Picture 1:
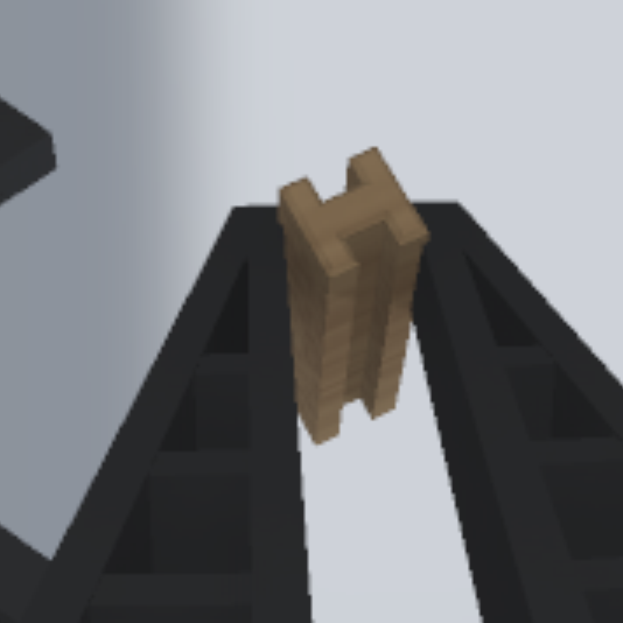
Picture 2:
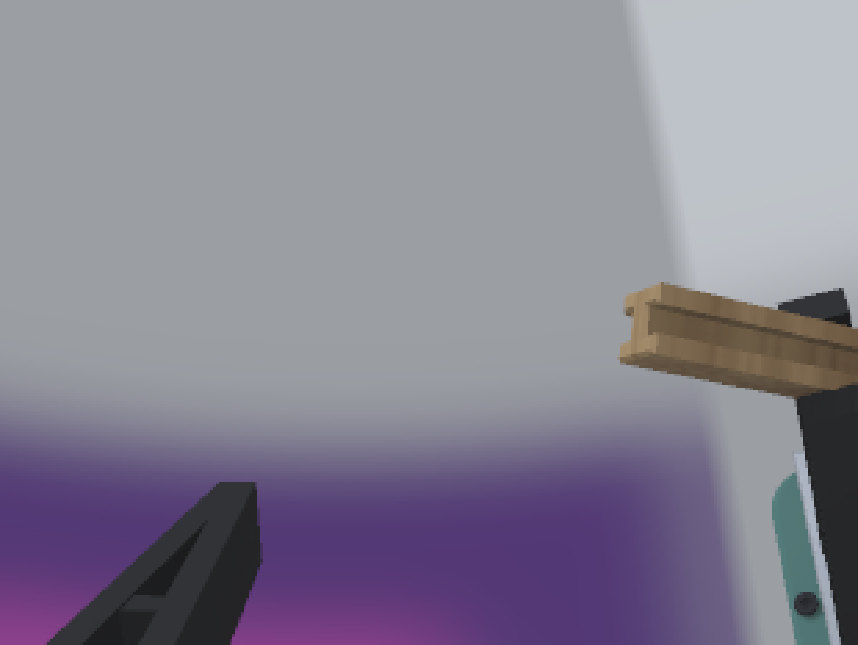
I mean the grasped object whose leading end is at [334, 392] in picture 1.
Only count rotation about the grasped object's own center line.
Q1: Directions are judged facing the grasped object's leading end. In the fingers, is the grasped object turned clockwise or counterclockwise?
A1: Clockwise
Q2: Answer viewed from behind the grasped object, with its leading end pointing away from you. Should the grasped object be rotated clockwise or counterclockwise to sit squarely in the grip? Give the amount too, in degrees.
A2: Clockwise, 25°
